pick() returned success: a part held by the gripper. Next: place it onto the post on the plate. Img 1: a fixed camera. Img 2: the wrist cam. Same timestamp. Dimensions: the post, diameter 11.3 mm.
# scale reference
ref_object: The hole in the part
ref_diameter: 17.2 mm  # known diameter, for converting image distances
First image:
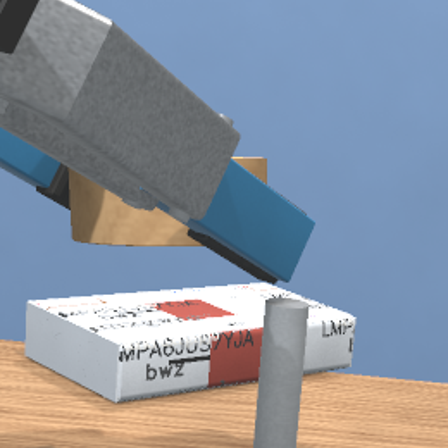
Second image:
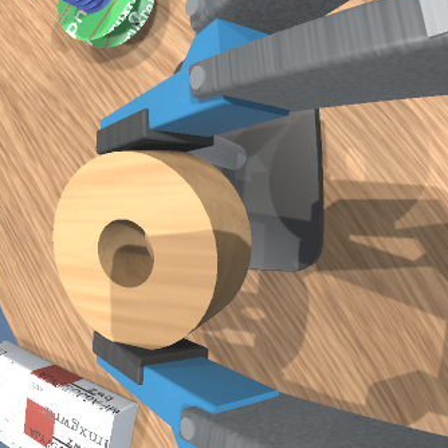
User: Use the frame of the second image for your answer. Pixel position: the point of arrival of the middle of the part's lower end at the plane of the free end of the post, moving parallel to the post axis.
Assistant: x=186, y=238
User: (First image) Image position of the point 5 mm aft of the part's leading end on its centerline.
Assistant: x=171, y=220
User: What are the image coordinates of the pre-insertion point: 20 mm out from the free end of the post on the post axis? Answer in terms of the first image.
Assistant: x=293, y=227
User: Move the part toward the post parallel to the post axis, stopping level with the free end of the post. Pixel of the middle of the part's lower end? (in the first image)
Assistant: x=169, y=277
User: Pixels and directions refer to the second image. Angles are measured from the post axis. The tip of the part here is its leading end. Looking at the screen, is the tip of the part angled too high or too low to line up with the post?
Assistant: Too high
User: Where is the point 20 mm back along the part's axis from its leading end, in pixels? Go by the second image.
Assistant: x=128, y=252
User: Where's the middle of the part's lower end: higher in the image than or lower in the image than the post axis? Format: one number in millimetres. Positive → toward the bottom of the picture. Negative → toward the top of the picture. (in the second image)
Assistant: 31.4
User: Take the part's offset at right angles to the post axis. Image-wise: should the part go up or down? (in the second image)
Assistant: Up
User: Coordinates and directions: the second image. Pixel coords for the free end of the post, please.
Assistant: x=160, y=131
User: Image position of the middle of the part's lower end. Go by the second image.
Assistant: x=169, y=238
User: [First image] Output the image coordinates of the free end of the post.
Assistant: x=287, y=303
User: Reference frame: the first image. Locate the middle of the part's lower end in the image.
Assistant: x=172, y=239
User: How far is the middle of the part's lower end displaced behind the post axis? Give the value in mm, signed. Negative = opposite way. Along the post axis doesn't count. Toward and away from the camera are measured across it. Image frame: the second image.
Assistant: -15.4
